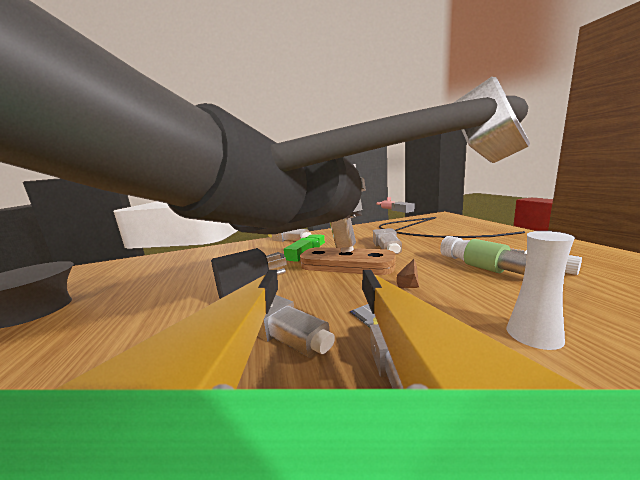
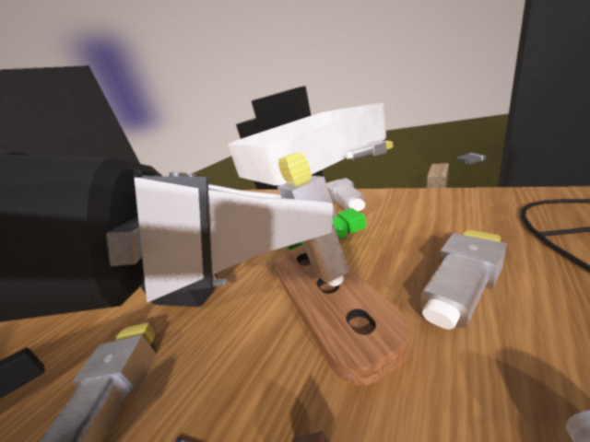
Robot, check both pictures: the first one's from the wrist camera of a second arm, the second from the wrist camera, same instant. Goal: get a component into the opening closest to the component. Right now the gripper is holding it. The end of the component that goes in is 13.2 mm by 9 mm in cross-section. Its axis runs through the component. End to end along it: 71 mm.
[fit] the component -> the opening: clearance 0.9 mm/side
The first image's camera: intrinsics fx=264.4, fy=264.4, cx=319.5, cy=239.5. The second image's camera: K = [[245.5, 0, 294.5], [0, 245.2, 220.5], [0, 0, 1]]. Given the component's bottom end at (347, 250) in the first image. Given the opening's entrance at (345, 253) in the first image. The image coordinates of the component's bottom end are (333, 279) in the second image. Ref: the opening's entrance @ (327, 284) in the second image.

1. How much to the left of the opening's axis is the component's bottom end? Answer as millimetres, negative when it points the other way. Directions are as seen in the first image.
-1.8
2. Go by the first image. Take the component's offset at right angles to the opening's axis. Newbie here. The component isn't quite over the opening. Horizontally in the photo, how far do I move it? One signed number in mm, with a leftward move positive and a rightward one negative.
+1.8 mm
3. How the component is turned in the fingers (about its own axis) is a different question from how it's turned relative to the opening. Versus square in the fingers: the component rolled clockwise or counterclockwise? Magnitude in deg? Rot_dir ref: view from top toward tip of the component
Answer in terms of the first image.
0.5° clockwise
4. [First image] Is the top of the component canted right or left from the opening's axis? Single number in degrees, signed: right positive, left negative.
-9.5
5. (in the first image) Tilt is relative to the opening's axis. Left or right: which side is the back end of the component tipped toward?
Left
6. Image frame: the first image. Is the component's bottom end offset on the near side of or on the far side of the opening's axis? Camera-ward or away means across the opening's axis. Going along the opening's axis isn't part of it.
Far side
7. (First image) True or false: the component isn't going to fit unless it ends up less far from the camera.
True
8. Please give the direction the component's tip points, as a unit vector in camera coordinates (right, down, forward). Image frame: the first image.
[0.25, 0.93, 0.27]
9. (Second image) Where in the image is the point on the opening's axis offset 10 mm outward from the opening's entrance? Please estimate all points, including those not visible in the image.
(324, 270)
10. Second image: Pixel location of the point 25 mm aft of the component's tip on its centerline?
(319, 240)
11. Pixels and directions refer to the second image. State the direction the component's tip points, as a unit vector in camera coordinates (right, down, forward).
[0.34, 0.88, 0.32]
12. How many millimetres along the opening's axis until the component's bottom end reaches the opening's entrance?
2.0 mm
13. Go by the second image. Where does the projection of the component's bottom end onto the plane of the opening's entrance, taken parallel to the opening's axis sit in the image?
(334, 282)
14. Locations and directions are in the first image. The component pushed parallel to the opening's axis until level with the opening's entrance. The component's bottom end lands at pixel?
(347, 252)
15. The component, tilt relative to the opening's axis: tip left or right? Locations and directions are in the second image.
Right
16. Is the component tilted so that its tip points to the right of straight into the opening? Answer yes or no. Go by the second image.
yes
